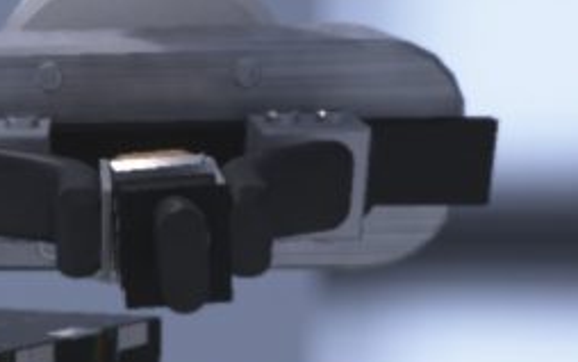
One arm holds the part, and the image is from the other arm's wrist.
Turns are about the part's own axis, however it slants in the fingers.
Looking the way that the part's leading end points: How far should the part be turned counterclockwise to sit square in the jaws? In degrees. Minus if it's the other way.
+4
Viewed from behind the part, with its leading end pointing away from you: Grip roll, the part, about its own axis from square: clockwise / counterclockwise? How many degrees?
Clockwise, 4°
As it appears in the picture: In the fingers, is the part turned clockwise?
No
